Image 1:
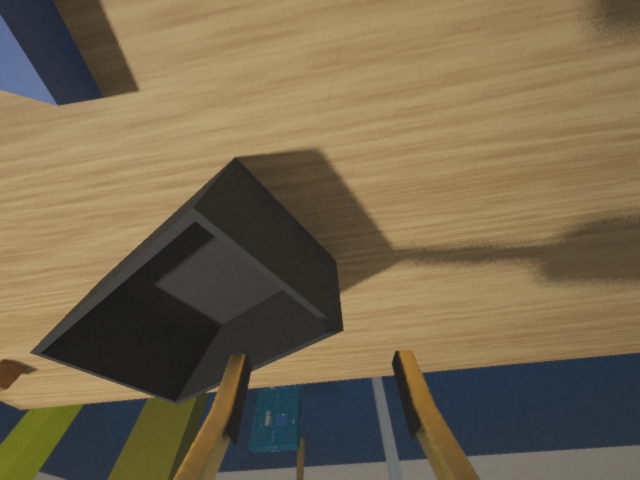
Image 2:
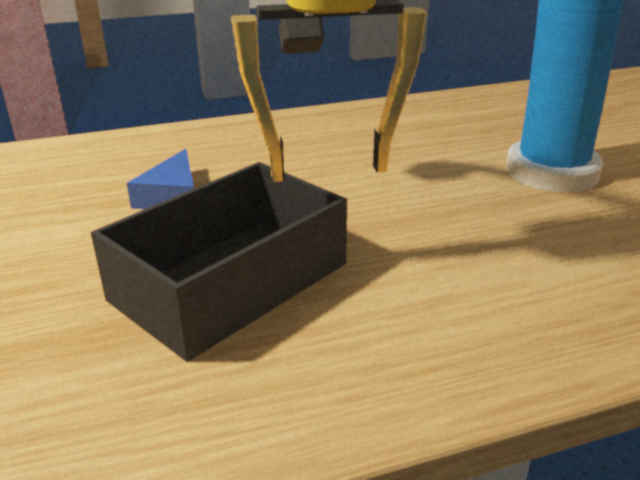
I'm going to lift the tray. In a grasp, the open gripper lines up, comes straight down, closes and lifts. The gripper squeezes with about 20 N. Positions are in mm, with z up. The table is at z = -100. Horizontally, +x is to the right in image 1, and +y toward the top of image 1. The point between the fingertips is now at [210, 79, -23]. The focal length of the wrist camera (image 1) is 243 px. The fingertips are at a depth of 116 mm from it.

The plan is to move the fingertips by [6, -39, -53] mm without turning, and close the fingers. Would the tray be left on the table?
Yes

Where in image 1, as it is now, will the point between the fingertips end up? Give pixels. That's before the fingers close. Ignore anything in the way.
[328, 316]

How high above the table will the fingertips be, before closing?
25 mm

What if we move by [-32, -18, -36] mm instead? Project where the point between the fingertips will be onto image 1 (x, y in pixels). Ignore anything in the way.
[269, 319]

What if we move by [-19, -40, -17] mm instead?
[290, 365]

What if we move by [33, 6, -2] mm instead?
[393, 347]

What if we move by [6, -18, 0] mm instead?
[333, 376]

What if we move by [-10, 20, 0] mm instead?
[298, 335]

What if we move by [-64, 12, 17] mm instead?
[156, 389]

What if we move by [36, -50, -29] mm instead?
[371, 354]
